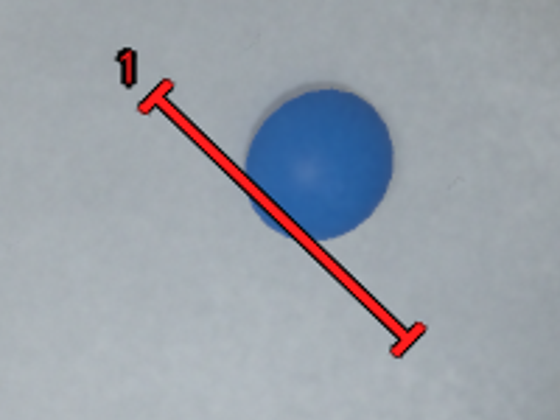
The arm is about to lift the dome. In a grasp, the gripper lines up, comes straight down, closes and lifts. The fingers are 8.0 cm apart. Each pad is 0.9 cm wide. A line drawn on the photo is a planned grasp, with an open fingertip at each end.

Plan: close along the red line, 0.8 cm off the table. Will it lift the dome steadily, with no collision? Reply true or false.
false
